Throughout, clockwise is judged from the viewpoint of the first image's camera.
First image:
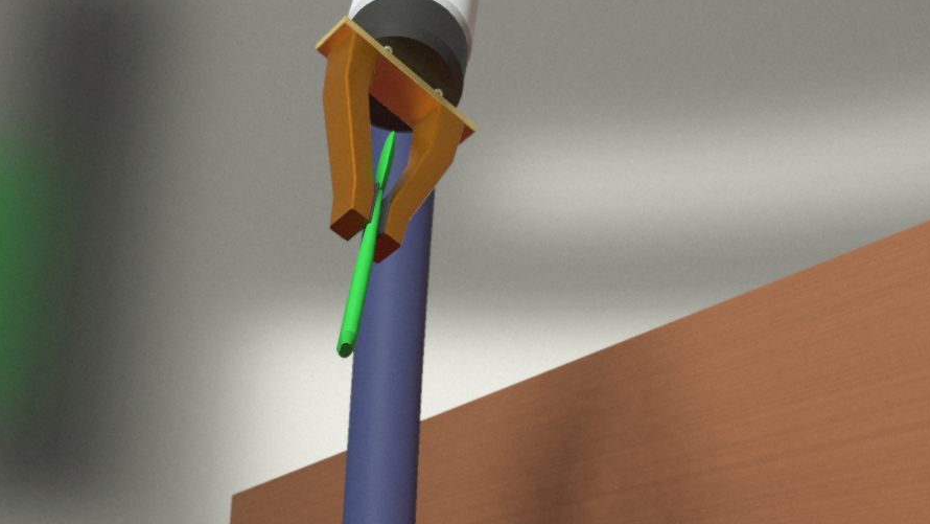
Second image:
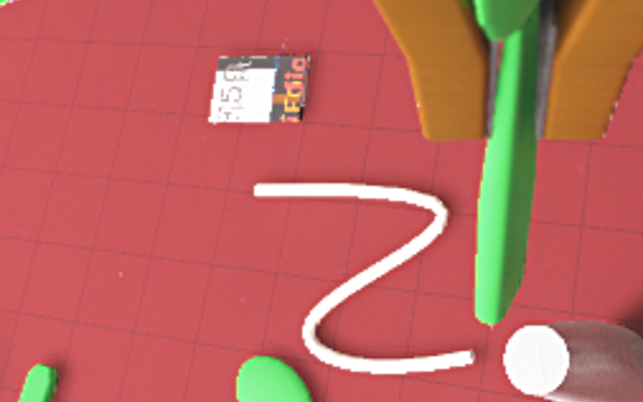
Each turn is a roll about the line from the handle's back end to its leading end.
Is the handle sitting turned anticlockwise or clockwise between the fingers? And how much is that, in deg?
Anticlockwise, 28°
